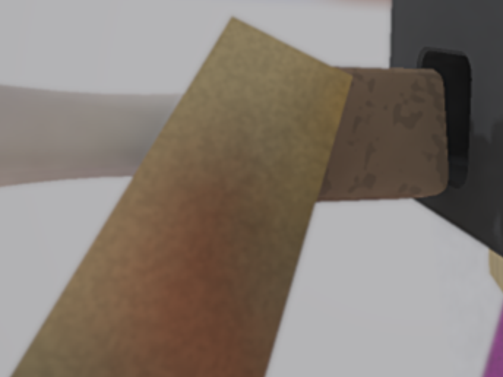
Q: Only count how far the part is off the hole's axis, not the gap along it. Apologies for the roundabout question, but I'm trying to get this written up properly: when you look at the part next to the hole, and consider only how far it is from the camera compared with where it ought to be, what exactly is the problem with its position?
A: It's too close to the camera

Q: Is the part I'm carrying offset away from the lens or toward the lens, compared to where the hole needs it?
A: It's offset toward the lens.

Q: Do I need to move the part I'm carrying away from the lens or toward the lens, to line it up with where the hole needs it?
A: I need to move it away from the lens.

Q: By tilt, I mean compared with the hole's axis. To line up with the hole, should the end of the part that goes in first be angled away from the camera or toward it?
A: away

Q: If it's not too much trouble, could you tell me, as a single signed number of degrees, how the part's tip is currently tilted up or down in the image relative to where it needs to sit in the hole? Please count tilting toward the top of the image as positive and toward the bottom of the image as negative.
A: -2°

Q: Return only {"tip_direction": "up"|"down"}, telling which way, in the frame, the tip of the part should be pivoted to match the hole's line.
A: {"tip_direction": "up"}

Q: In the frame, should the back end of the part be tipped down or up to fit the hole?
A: down

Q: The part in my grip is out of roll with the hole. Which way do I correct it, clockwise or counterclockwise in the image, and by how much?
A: Clockwise, by 17°.

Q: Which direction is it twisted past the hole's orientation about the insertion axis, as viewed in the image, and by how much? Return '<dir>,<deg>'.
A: counterclockwise,17

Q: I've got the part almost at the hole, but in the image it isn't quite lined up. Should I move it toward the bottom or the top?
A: top
